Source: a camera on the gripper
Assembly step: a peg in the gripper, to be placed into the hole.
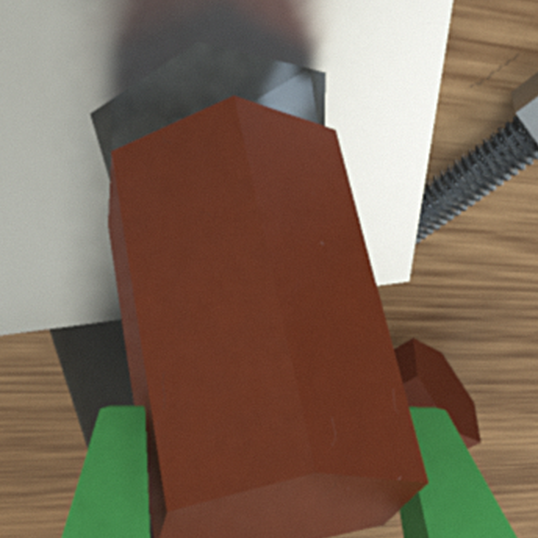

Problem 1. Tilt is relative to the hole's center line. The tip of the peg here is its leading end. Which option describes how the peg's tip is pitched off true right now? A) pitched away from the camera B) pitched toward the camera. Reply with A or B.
B

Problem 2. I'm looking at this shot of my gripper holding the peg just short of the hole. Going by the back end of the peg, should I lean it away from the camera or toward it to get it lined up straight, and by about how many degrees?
Toward the camera, 4°

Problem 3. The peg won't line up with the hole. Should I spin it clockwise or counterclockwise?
Spin it 12° counterclockwise.

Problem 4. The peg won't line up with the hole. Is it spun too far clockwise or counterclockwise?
It's spun 12° too far clockwise.

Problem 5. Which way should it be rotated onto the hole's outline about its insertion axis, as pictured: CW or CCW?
CCW

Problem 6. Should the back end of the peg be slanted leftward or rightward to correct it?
It should be slanted leftward.
